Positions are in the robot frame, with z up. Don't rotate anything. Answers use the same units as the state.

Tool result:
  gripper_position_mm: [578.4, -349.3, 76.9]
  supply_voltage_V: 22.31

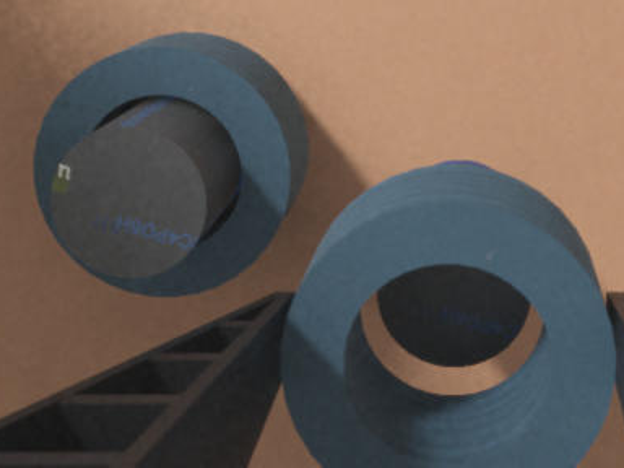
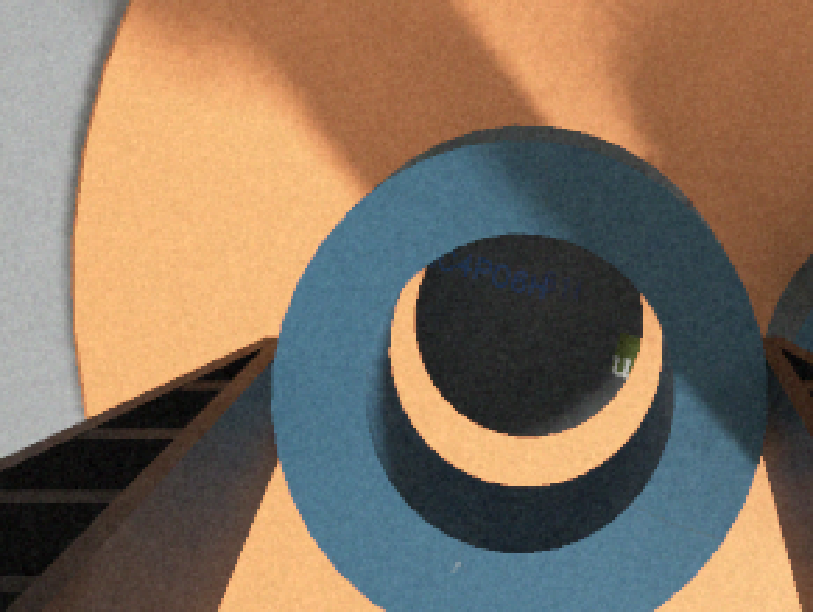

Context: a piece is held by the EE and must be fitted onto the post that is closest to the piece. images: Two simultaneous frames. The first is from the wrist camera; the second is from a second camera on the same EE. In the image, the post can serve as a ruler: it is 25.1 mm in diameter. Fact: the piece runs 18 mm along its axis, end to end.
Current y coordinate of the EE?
-349.3 mm
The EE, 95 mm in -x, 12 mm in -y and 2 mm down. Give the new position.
[483.4, -361.3, 74.9]
